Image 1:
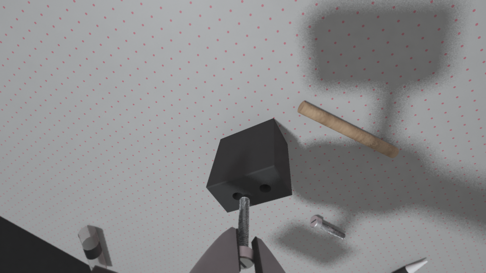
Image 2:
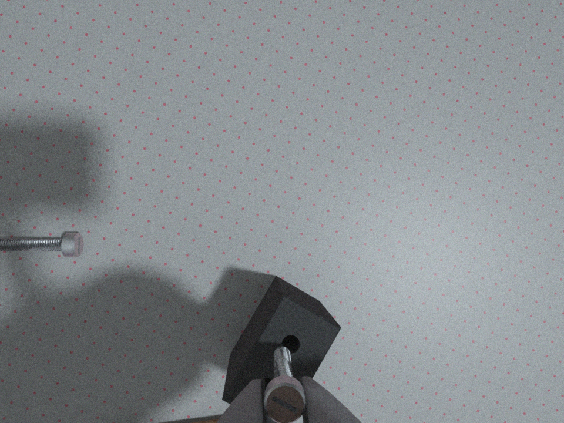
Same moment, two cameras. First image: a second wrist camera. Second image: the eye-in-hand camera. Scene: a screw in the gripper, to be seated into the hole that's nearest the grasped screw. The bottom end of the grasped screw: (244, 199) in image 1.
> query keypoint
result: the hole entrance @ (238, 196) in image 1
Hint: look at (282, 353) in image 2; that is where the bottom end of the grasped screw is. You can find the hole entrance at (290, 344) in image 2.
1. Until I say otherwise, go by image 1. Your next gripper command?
Swing the screw's back end 3° left, pivoting on its tip. Move the screw 4.2 mm left and 0.9 mm farther from the camera. Then guide it straight in.
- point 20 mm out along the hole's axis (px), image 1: (233, 225)
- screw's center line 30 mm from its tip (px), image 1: (242, 248)
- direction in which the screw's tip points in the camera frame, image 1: [0.03, -0.56, 0.83]
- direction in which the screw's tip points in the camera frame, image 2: [-0.02, -0.01, 1.00]
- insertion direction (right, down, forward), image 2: [-0.07, 0.02, 1.00]
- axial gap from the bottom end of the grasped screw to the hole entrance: 2.6 mm
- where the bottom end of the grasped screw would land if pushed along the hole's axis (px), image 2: (281, 351)
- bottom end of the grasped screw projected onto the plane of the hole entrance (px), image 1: (245, 196)

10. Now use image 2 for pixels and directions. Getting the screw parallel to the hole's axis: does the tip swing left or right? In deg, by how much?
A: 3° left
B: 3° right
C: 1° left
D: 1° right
A

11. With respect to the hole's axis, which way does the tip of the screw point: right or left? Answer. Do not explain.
right
